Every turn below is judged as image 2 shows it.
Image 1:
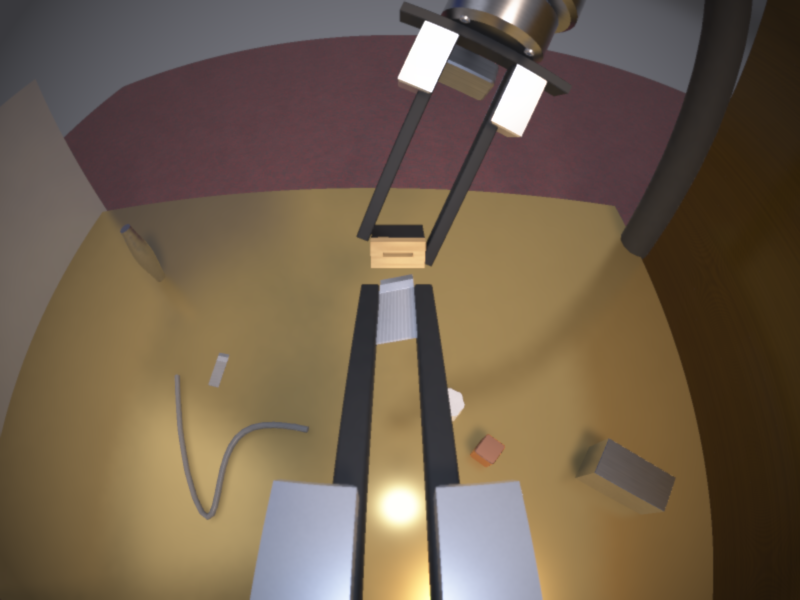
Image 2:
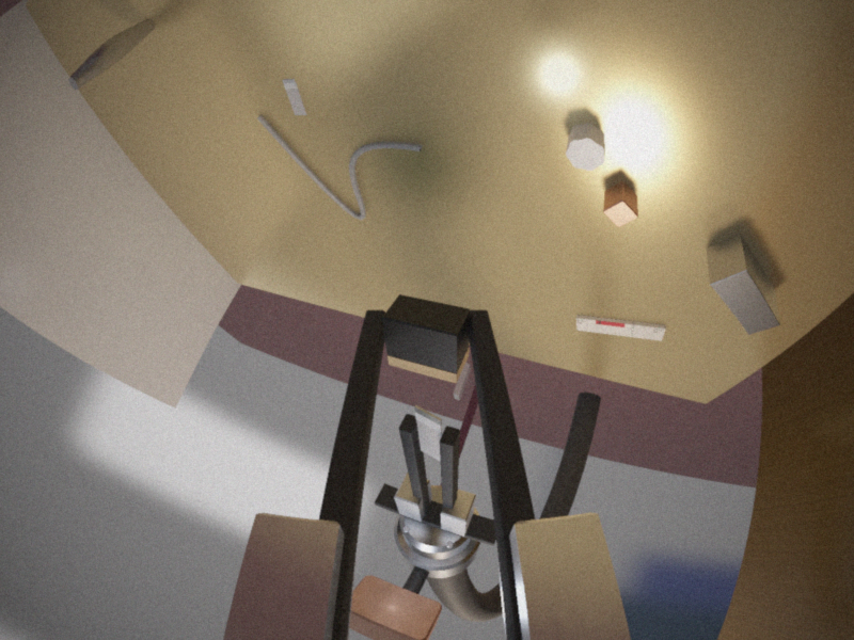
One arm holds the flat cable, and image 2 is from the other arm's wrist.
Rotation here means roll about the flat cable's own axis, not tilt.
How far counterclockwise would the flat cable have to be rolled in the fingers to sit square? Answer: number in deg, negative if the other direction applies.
13.0
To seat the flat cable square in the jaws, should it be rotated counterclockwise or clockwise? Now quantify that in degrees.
counterclockwise, 13.0°
